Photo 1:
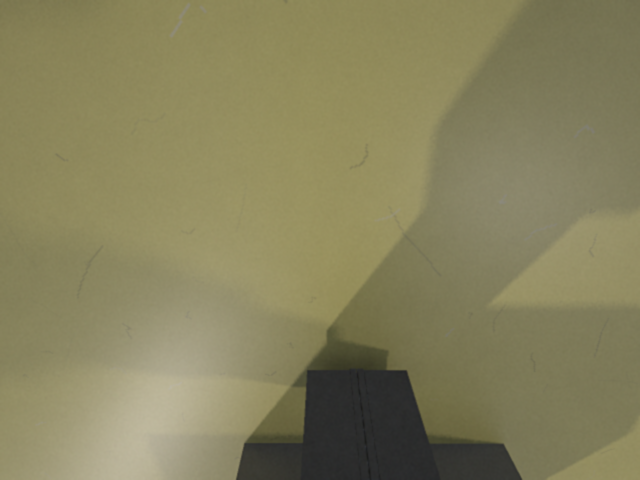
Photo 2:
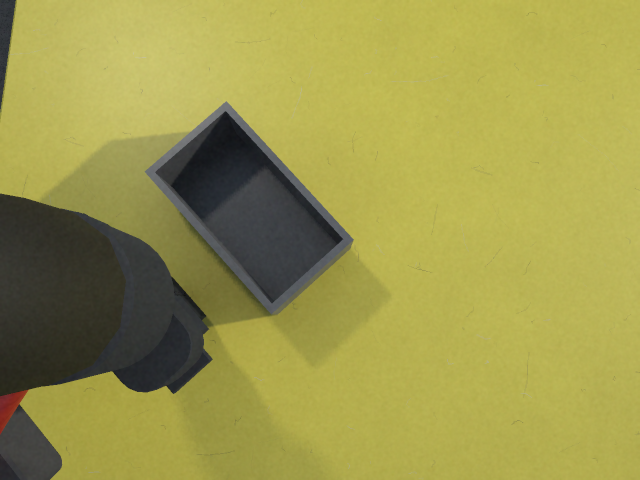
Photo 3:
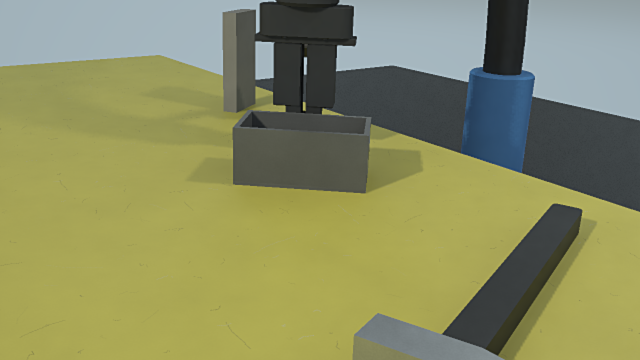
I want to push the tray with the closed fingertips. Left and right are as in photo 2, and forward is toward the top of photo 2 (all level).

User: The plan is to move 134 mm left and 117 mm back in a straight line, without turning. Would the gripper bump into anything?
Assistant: No.
